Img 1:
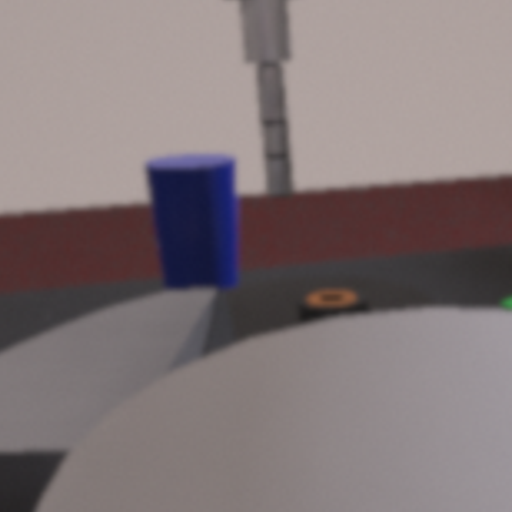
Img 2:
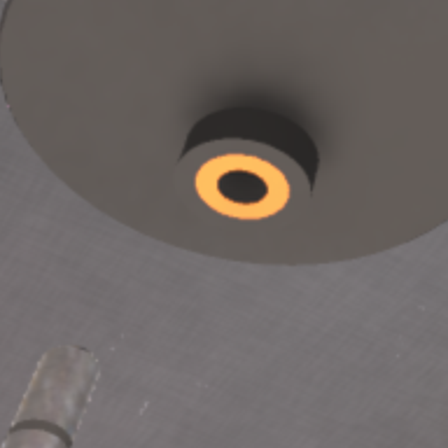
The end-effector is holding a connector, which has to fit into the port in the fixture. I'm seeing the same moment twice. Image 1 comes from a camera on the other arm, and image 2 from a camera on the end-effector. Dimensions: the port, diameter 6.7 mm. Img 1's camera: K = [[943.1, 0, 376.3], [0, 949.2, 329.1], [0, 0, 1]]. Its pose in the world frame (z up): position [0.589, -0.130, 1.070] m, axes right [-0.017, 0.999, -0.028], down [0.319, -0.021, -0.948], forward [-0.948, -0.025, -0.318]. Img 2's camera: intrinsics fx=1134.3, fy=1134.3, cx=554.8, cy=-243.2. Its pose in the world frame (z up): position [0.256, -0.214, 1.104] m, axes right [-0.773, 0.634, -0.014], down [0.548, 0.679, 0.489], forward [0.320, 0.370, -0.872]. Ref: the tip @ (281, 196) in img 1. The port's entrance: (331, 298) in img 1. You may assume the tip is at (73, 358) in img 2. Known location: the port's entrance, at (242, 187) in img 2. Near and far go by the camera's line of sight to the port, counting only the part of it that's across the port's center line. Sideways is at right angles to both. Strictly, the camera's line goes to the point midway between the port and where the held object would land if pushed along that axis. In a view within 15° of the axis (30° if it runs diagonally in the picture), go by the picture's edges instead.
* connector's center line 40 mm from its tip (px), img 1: (264, 15)
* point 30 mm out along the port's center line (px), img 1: (326, 176)
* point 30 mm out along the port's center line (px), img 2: (171, 416)
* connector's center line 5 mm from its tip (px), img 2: (55, 402)
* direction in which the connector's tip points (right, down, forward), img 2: [0.00, -0.44, 0.90]
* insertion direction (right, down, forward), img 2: [0.01, -0.49, 0.87]
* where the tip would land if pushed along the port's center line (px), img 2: (153, 162)
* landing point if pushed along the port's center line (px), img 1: (287, 305)
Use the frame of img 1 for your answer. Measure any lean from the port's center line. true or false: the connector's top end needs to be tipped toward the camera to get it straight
true
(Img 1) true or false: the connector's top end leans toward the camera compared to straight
false
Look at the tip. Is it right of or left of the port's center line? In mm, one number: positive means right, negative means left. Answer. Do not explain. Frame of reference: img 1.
-10.9
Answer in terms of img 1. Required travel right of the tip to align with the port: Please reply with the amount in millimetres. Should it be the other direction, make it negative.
10.9
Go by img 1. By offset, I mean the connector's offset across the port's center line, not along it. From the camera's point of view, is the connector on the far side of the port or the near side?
The near side
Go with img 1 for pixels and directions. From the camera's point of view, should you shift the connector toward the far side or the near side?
The far side
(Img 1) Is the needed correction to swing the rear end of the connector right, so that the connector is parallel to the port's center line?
yes
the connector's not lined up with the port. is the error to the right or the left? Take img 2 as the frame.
to the left
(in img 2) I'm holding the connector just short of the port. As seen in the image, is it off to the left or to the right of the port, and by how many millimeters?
To the left, 11.8 mm
